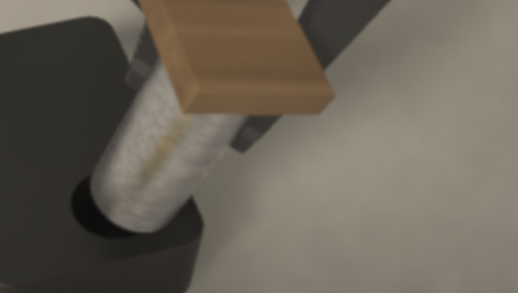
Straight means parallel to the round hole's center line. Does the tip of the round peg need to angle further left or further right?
Further right
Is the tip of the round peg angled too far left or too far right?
Too far left
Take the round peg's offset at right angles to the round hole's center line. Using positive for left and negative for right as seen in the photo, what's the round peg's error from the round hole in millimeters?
-4.1 mm
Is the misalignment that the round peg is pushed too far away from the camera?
No
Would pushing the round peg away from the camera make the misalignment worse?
No
